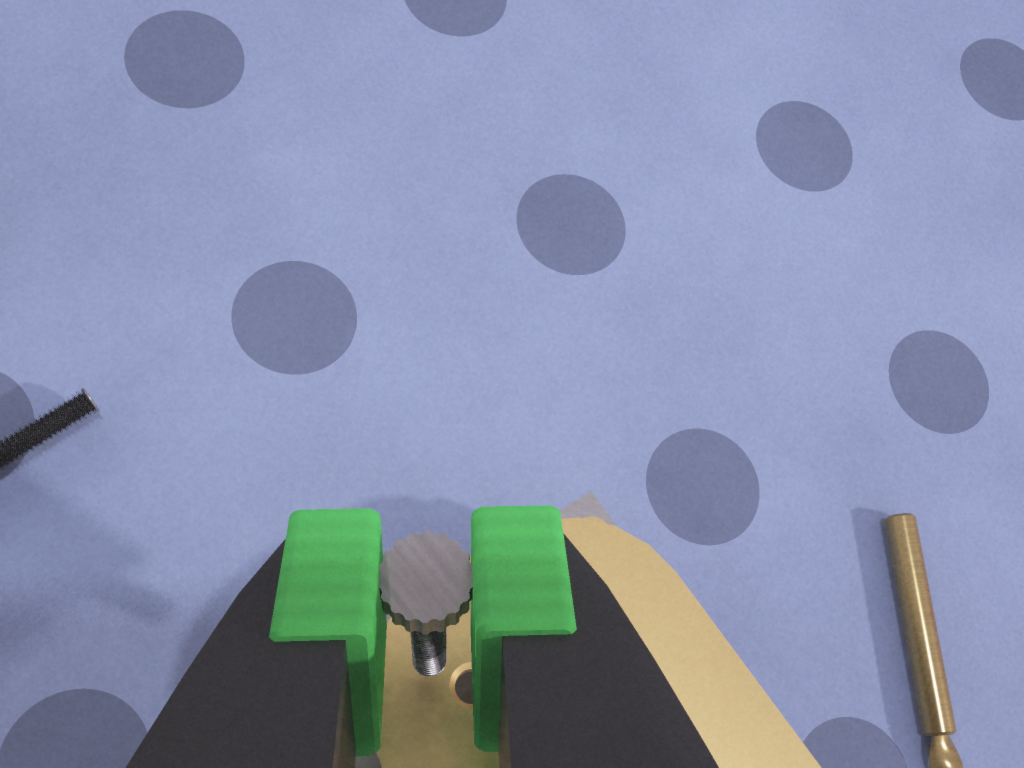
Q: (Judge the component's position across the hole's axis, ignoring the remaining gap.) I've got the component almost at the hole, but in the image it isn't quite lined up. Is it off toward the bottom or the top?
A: top
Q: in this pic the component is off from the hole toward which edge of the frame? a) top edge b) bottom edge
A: a
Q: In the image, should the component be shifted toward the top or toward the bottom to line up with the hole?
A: Toward the bottom
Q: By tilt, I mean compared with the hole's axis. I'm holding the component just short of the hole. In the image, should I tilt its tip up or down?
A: Up
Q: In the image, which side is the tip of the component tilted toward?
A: Right
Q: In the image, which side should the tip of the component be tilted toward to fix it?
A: Left
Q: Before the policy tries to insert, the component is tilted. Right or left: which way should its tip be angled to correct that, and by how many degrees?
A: Left, 2 degrees
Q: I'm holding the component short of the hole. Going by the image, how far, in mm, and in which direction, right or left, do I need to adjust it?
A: 5.4 mm, right
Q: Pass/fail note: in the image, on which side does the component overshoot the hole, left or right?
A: Left
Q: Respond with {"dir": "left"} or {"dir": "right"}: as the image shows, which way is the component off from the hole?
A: {"dir": "left"}
